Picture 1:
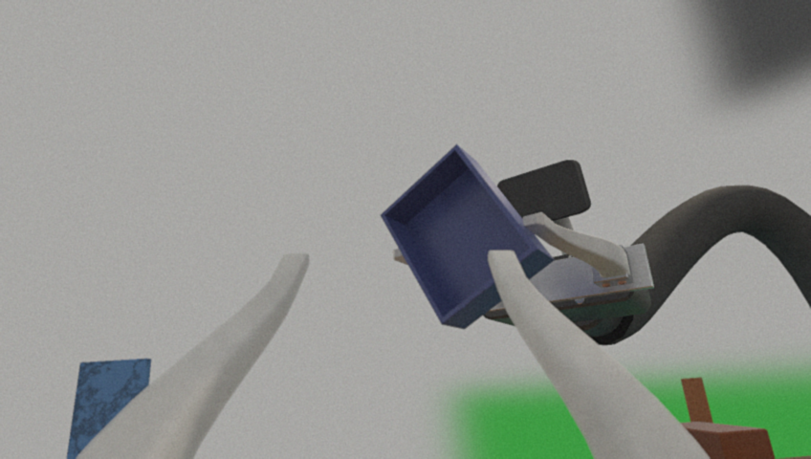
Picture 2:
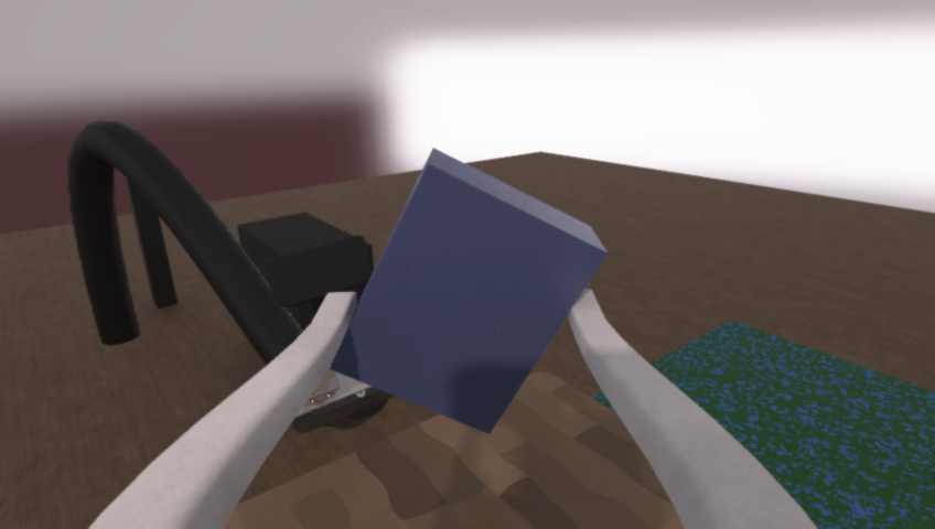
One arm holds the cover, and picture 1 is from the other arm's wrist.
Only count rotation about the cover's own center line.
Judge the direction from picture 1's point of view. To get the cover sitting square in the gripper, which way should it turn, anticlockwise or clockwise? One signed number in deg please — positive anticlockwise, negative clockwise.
-28
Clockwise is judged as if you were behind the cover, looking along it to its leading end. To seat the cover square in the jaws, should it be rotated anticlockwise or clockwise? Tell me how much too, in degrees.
Anticlockwise, 28°
